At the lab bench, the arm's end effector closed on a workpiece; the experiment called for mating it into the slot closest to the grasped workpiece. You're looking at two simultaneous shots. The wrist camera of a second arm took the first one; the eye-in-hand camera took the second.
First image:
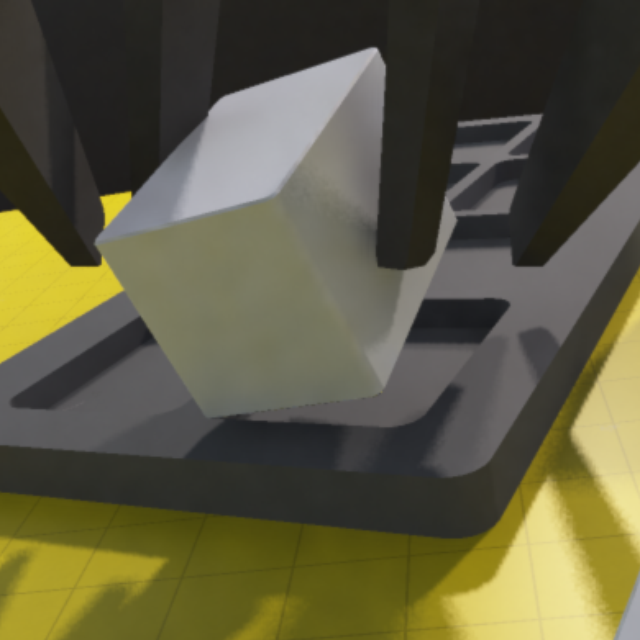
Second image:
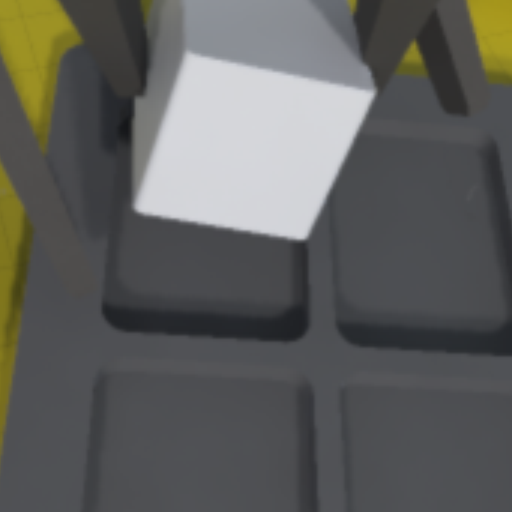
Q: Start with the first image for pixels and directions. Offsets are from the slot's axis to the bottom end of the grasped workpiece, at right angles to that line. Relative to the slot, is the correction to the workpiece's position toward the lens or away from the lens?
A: Away from the lens
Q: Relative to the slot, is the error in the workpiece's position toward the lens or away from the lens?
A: Toward the lens
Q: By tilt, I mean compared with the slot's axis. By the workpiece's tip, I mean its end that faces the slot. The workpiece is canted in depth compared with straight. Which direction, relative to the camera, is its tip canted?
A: Away from the camera
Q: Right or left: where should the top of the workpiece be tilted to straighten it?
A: right
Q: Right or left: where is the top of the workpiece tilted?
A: left
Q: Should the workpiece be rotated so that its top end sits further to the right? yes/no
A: yes
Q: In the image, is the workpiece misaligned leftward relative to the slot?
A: Yes
